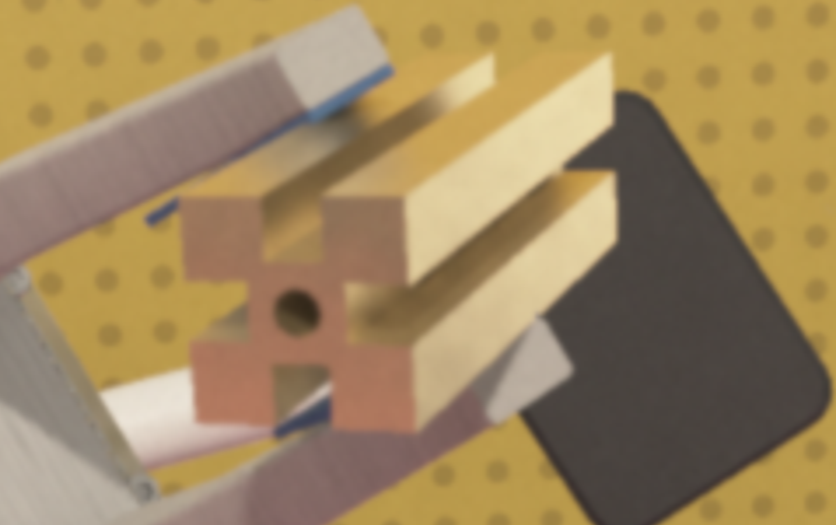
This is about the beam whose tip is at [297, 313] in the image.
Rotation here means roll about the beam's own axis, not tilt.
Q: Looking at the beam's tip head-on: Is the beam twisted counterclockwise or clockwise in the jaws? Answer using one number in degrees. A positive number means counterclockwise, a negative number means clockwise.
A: -29.3

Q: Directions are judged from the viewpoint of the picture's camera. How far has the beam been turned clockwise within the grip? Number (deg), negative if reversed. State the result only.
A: 29.3

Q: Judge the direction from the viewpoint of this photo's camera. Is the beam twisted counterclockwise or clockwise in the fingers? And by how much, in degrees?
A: clockwise, 29.3°

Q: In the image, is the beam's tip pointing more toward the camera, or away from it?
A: toward

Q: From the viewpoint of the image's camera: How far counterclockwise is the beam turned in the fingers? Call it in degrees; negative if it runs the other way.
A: -29.3
